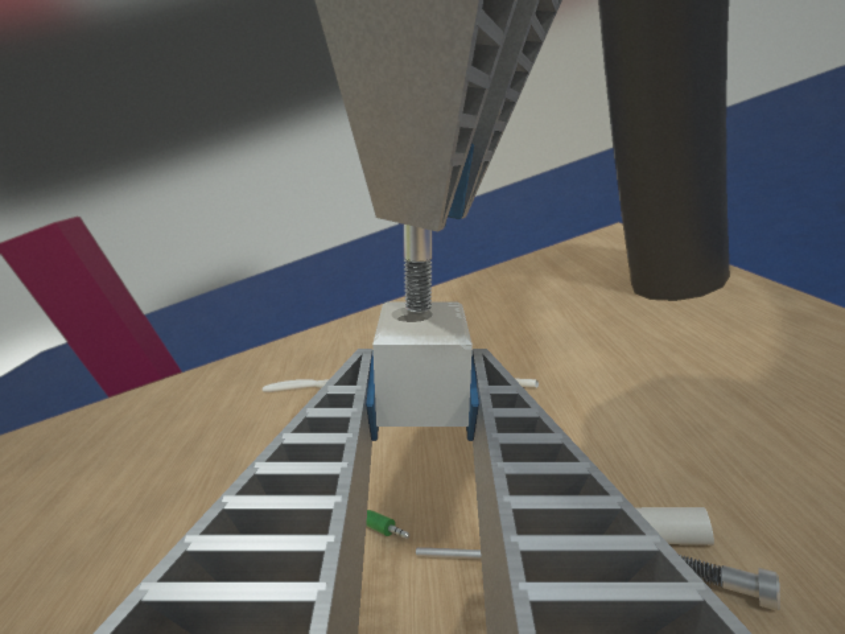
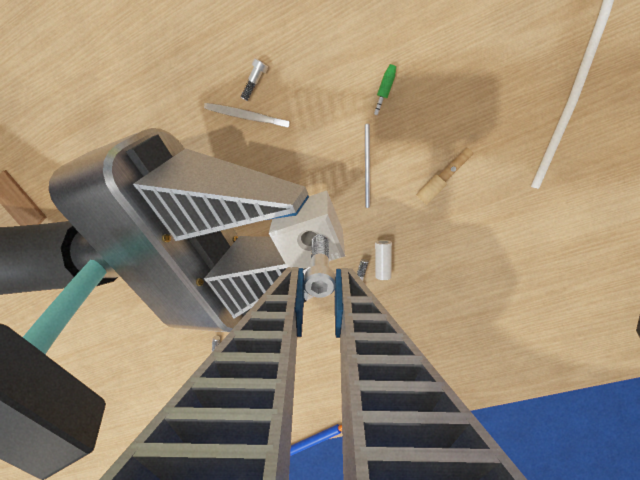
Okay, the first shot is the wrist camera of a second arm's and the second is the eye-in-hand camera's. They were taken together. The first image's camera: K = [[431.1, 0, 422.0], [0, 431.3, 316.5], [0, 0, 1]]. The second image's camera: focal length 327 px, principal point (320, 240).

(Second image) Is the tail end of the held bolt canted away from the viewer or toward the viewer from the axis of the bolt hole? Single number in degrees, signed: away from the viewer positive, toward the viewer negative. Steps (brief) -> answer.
Tip at (320, 241)
30 mm back along its center line: (319, 284)
If it were straight, that would be at (319, 284)
The difference has a component of 0.0 px away from the viewer
At about 1.97 px/mm, that's 0.0 / 1.97 = 0.0 mm
Its tail end leans asin(0.0 / 30) = 0° that way
=> 0
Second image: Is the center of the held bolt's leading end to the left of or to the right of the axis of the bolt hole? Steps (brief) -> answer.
Tip at (320, 241), bolt hole at (309, 240)
Gap along the axis ≈ 0.2 mm
Pushed straight in, it lands at (320, 240)
Its miss has a component of 10.6 px to the right
Scale that way ≈ 2.17 px/mm
Offset = 10.6 / 2.17 = 4.9 mm
=> Right
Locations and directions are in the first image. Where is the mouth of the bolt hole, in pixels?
(411, 314)
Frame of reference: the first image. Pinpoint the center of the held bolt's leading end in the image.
(418, 308)
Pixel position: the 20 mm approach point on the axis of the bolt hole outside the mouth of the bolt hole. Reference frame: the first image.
(411, 244)
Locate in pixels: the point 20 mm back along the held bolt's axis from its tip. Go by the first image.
(417, 240)
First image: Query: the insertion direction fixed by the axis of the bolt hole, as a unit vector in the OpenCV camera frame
[0.00, 0.93, 0.37]
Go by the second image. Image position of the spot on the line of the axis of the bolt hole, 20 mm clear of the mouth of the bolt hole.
(308, 267)
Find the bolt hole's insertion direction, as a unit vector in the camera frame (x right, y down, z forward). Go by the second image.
[0.01, -0.55, 0.83]
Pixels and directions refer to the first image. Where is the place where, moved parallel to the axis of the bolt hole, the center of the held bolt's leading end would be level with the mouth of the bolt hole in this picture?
(418, 308)
